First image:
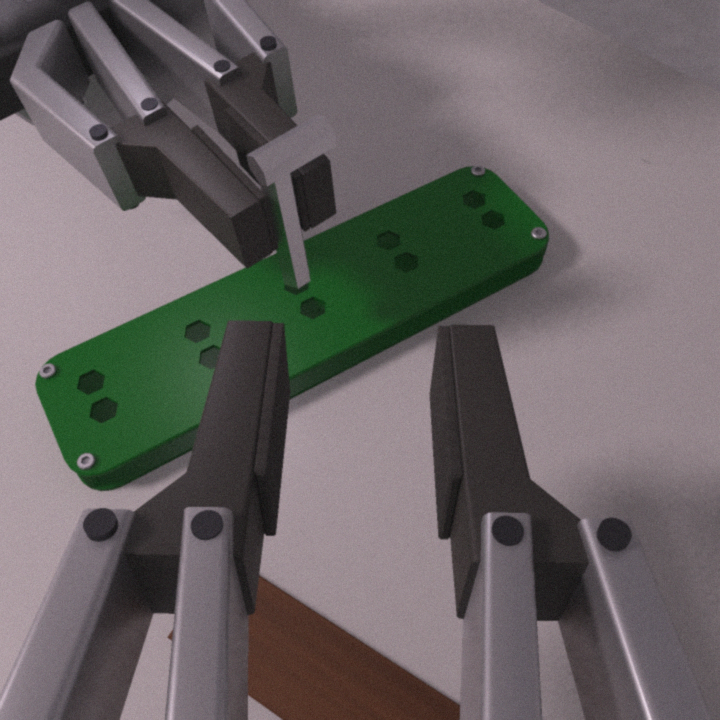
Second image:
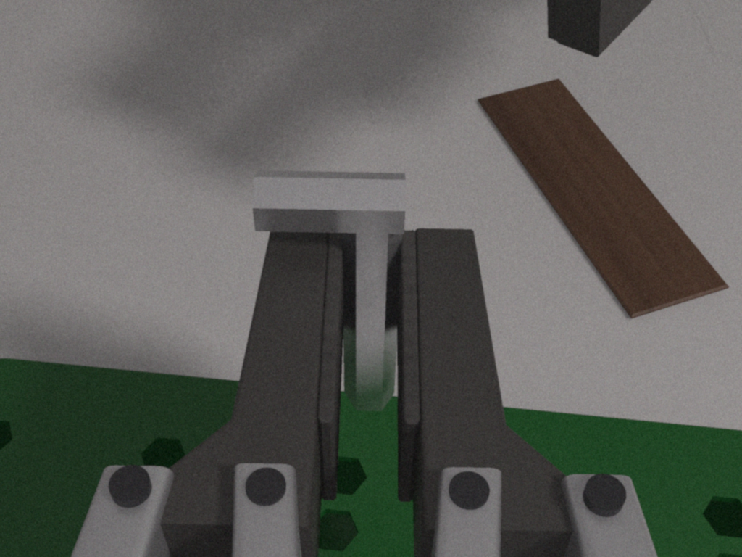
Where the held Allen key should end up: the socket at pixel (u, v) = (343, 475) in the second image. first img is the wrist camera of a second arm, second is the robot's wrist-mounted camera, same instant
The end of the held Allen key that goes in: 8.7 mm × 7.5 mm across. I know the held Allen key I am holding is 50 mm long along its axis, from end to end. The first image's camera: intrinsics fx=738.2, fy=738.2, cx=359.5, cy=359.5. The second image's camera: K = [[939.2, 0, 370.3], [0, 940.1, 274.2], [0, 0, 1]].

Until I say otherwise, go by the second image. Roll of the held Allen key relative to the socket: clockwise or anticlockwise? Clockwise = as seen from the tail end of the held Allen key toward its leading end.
anticlockwise
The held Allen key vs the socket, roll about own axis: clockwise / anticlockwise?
anticlockwise
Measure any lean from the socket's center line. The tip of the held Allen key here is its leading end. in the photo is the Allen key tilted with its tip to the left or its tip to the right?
left
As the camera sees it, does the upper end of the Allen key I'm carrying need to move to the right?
No
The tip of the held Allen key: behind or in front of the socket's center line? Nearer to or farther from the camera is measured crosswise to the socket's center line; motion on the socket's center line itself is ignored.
behind
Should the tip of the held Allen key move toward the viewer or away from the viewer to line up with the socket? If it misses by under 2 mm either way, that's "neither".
toward
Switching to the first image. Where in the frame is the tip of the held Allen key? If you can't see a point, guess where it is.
(296, 277)
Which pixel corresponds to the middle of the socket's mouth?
(312, 307)
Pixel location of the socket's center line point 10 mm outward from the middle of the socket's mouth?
(310, 288)
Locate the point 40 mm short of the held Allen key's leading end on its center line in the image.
(275, 178)
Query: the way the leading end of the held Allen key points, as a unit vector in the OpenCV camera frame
[0.06, 0.50, 0.86]
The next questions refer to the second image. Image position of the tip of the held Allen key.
(369, 394)
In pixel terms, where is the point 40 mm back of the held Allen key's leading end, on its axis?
(372, 231)
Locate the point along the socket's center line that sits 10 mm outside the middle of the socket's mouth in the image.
(340, 447)
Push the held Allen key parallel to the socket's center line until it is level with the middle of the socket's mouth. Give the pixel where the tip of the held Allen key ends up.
(372, 461)
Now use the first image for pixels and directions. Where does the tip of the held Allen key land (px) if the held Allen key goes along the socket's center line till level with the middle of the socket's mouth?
(304, 322)
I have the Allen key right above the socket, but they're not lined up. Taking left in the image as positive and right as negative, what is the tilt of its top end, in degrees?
2°
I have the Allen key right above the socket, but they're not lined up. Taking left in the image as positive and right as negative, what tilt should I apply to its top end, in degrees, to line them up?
-2°
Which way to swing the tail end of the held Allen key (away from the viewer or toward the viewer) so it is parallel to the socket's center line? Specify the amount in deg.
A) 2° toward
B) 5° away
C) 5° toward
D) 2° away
D
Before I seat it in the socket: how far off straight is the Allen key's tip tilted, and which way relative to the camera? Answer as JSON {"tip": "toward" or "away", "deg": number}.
{"tip": "away", "deg": 2}
